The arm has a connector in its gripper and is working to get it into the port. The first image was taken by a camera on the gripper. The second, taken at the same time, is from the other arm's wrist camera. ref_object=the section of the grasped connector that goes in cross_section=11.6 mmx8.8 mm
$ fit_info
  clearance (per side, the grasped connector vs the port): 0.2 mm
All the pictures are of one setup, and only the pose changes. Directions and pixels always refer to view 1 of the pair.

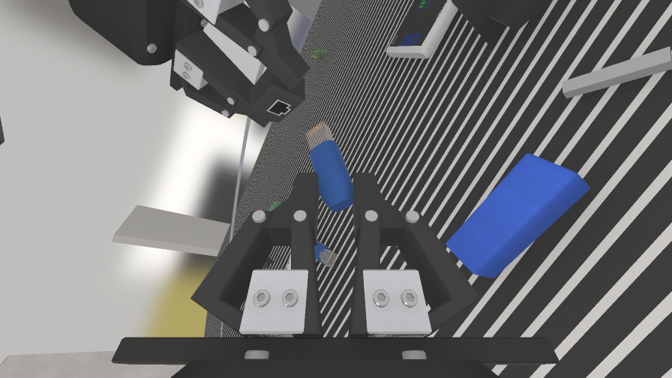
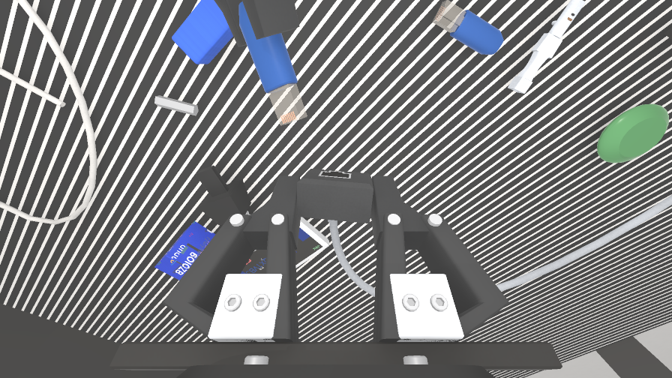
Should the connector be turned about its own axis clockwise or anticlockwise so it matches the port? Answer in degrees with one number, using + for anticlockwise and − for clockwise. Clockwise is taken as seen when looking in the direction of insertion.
18.7
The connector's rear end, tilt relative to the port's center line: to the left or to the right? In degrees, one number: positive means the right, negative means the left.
9.2
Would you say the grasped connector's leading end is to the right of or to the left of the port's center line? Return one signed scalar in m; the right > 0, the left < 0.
0.0217
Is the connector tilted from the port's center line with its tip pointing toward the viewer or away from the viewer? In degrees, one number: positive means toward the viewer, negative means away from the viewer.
-19.2
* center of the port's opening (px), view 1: (278, 108)
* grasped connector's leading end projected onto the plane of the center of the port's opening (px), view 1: (316, 97)
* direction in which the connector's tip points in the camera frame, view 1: [-0.26, -0.81, 0.53]
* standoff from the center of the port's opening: 0.0209 m

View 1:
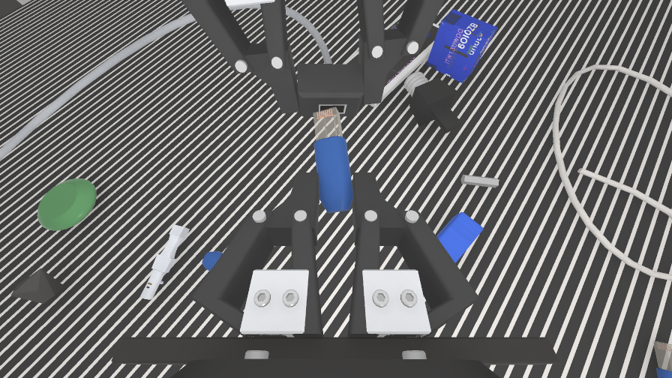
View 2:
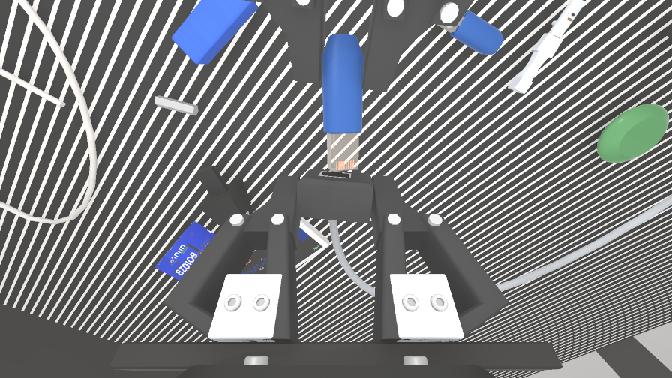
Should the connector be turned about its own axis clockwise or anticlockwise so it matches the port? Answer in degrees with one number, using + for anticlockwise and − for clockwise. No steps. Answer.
-20.5
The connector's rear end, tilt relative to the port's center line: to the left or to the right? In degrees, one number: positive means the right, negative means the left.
4.1
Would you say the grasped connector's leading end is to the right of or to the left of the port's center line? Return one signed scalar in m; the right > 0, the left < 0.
-0.0030
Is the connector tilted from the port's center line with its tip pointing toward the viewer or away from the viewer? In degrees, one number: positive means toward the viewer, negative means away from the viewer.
0.0
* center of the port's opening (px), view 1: (332, 109)
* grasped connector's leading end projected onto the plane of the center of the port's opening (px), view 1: (326, 106)
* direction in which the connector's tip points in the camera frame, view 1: [-0.12, -0.98, 0.18]
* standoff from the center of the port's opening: 0.0033 m

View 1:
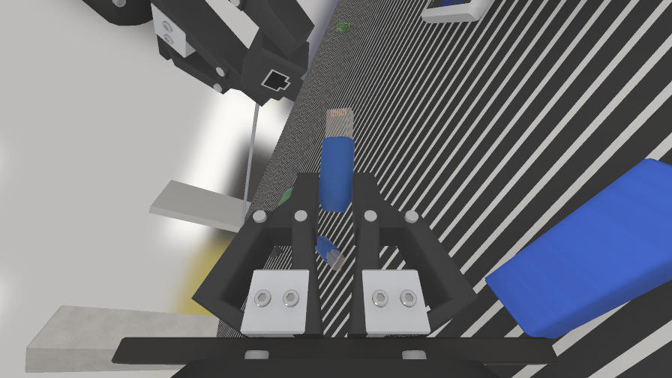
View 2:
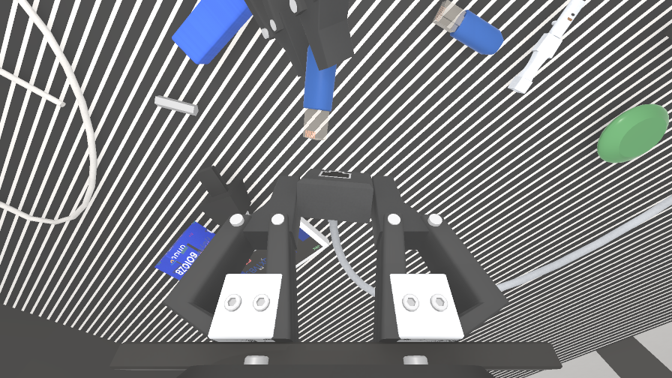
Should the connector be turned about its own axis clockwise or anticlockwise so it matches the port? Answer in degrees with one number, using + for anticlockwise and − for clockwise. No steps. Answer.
36.4
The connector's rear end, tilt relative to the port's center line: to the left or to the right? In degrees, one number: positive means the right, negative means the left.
-1.6
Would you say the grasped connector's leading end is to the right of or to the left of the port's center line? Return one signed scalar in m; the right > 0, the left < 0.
0.0317
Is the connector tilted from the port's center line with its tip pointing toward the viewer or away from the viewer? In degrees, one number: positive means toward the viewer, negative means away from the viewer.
3.3
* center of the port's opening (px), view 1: (274, 81)
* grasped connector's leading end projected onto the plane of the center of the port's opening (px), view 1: (341, 89)
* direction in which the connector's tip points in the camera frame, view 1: [0.06, -0.99, 0.15]
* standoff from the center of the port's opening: 0.0119 m

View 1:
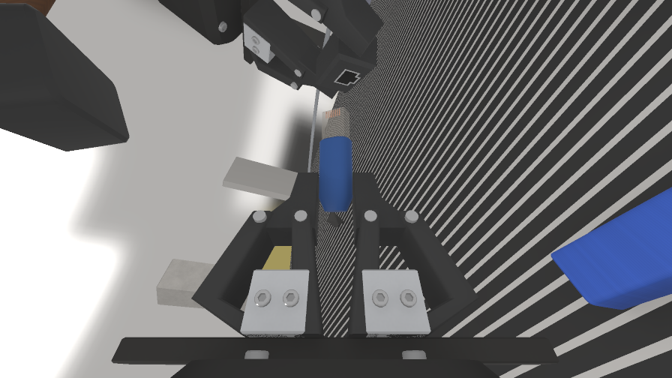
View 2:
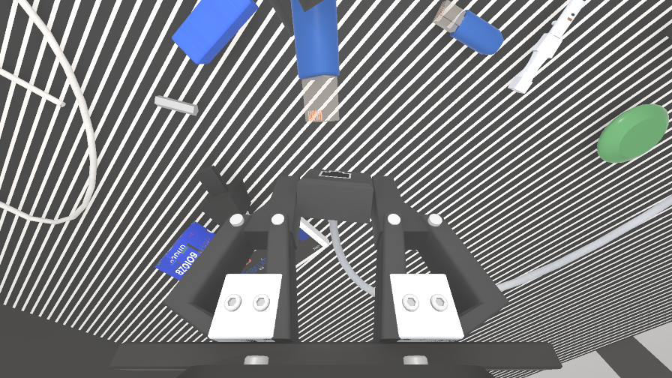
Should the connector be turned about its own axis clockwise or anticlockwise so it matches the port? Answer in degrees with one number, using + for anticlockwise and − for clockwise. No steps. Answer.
39.0
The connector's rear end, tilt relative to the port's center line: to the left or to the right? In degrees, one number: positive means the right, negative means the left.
1.4
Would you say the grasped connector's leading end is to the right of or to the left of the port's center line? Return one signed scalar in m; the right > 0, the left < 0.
-0.0050
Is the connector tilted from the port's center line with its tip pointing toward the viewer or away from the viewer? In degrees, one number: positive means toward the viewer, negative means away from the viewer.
-6.7
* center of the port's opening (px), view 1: (346, 77)
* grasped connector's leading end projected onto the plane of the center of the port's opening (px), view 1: (336, 68)
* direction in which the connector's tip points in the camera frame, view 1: [0.00, -0.98, 0.18]
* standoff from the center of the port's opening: 0.0224 m
